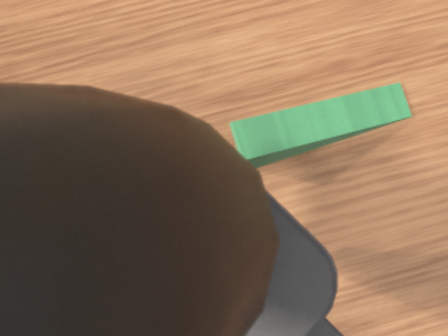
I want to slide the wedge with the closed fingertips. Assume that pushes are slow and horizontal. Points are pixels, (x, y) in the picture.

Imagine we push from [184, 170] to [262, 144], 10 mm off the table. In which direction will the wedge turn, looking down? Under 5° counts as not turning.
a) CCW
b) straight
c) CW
b
